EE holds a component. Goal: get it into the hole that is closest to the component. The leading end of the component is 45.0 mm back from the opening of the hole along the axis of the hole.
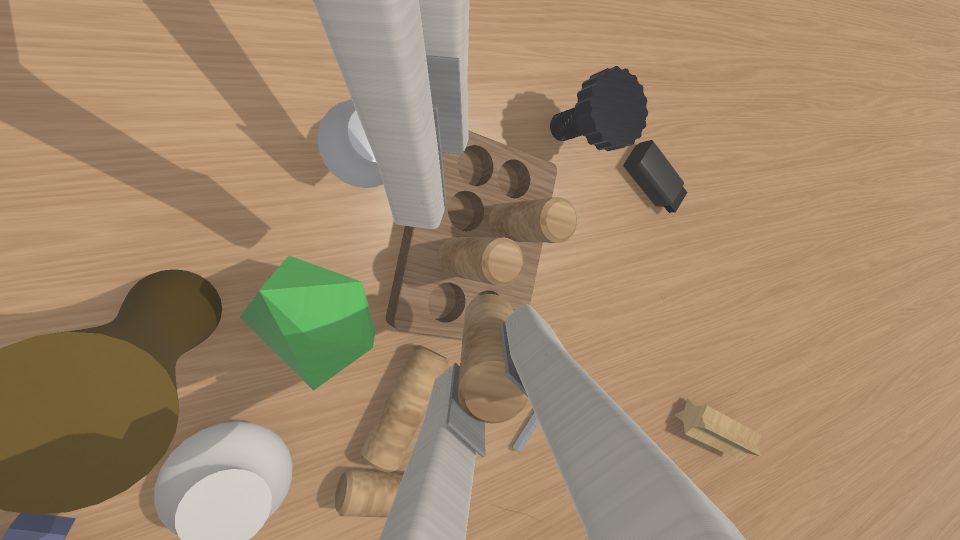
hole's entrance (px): (447, 302)
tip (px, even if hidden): (489, 315)
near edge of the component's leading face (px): (471, 306)
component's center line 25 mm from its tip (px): (490, 343)
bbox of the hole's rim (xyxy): [428, 282, 465, 322]
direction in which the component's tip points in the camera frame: [0.00, -0.28, 0.96]
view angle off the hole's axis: 24.9 degrees
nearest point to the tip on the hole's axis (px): (492, 318)
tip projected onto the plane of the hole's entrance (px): (444, 300)

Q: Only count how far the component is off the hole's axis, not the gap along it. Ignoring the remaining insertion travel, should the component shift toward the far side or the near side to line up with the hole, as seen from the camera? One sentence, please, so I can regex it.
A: It should shift toward the far side.

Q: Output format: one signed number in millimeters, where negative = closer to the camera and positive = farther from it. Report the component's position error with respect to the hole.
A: -2

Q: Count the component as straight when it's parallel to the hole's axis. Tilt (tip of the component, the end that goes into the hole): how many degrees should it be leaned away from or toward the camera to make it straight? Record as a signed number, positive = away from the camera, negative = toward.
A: -21.9°

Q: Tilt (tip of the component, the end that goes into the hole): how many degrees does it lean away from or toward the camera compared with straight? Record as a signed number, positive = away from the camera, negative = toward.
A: 21.9°

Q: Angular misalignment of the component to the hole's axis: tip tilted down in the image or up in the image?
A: up

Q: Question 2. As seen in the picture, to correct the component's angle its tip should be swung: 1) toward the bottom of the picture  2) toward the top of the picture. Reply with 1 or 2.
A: 1
